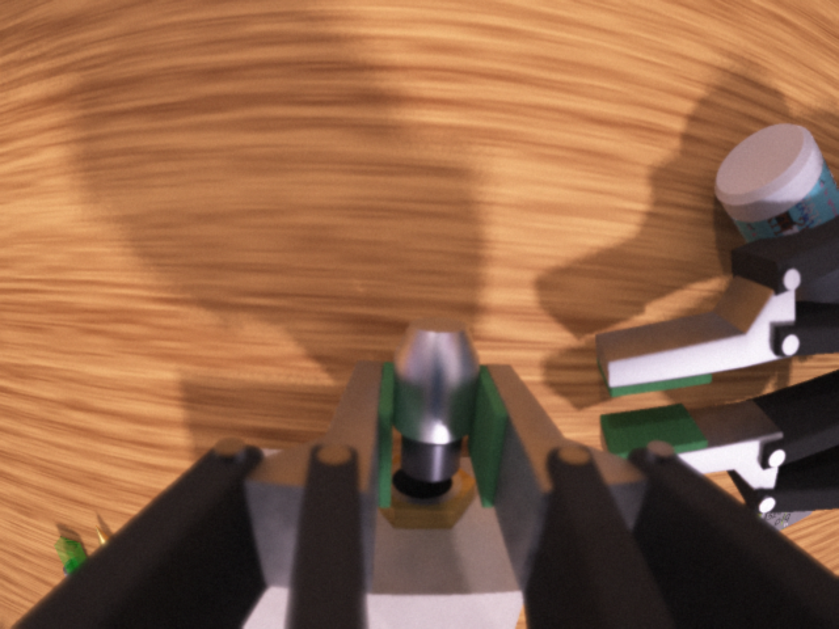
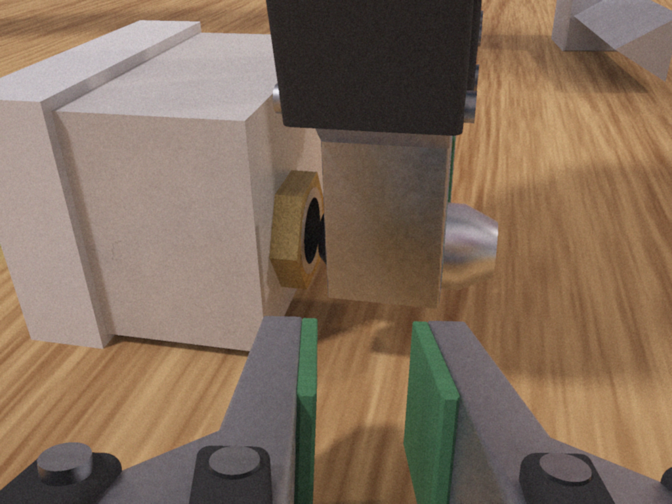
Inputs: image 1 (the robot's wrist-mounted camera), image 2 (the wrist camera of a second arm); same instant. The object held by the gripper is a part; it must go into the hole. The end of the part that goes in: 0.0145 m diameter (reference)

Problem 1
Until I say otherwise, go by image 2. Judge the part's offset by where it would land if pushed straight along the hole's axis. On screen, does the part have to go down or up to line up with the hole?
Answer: Up

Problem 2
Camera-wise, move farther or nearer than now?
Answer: Farther
